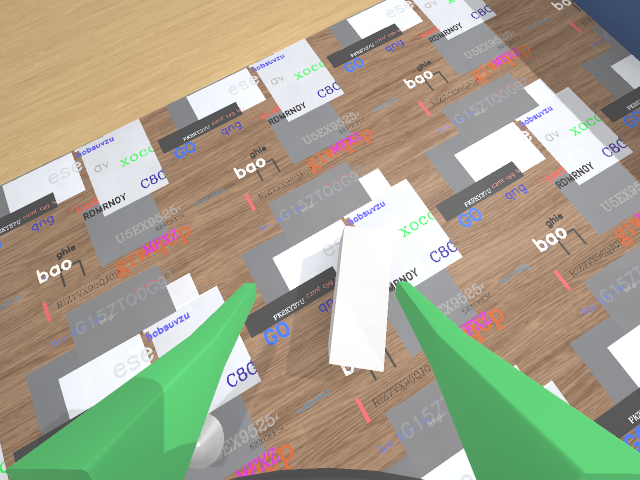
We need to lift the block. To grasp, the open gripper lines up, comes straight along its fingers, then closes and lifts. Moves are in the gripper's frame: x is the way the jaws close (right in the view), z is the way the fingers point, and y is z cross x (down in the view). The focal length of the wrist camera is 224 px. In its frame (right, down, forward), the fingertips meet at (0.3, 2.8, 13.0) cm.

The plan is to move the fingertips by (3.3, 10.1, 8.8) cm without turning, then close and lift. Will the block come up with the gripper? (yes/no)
yes
